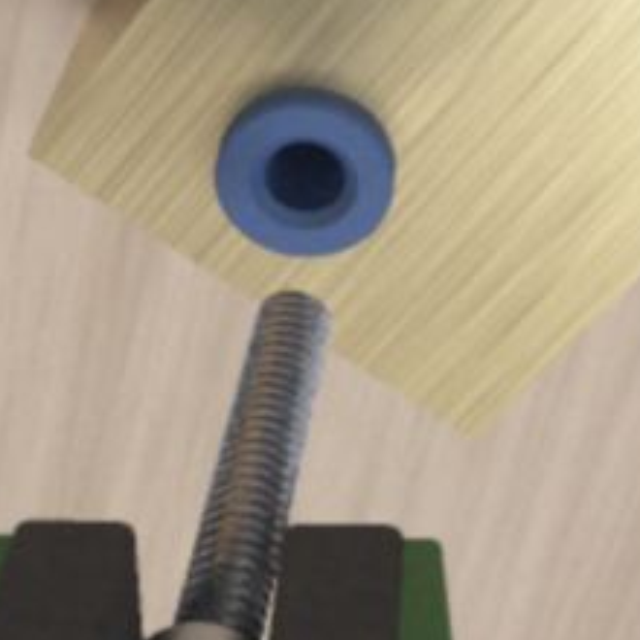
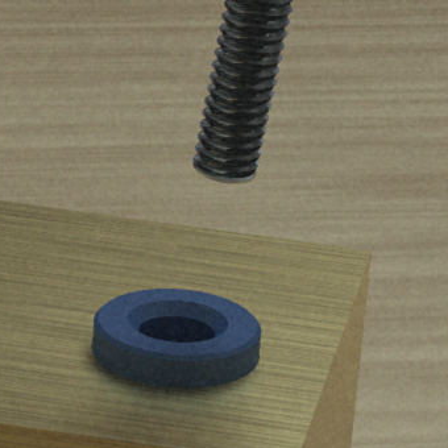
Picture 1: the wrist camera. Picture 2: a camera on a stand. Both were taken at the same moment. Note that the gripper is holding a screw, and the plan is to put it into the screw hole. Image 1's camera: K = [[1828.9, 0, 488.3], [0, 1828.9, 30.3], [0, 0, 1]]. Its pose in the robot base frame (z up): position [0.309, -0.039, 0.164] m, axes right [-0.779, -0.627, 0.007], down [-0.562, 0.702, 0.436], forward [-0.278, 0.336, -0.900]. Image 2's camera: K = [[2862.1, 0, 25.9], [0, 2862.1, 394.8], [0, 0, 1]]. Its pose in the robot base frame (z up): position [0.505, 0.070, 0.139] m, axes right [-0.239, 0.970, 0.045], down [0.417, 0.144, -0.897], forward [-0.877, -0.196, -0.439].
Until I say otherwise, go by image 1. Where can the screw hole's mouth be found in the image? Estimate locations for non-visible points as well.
[303, 183]
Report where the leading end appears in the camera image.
[294, 316]
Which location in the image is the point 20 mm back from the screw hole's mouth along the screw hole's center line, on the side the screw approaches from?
[281, 321]
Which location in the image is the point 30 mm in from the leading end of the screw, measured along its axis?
[220, 620]
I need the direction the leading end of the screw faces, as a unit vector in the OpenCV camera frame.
[0.07, -0.52, 0.85]
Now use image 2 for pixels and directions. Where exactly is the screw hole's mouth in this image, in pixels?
[177, 320]
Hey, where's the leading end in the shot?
[223, 171]
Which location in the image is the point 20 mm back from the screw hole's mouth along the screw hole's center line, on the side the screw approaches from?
[193, 113]
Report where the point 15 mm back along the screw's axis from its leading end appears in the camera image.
[256, 14]
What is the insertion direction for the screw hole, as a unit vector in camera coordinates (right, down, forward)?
[-0.04, 0.90, 0.44]
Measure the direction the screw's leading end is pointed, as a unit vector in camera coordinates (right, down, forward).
[-0.16, 0.87, 0.46]
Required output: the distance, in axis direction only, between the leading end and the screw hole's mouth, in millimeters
14.0 mm
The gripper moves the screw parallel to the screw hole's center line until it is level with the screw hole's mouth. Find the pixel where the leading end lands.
[212, 313]
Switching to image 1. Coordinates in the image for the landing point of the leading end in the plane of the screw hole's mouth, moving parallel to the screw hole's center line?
[309, 221]
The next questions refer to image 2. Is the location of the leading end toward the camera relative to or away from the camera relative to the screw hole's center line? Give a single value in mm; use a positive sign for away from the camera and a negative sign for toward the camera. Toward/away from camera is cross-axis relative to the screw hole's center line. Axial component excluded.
+2.1
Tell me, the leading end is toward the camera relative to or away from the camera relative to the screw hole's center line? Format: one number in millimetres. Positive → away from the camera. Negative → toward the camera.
+2.1
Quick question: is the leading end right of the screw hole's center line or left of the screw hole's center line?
Right
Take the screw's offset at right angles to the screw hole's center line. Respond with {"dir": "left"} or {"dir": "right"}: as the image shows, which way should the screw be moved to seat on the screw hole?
{"dir": "left"}
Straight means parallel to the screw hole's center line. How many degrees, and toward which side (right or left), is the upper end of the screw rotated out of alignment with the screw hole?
7° to the right
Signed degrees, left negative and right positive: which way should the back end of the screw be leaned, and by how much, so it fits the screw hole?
-7°
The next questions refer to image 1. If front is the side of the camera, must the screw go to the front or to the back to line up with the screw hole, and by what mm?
To the front, 3.6 mm.
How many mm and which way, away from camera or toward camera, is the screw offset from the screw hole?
3.6 mm away from the camera.
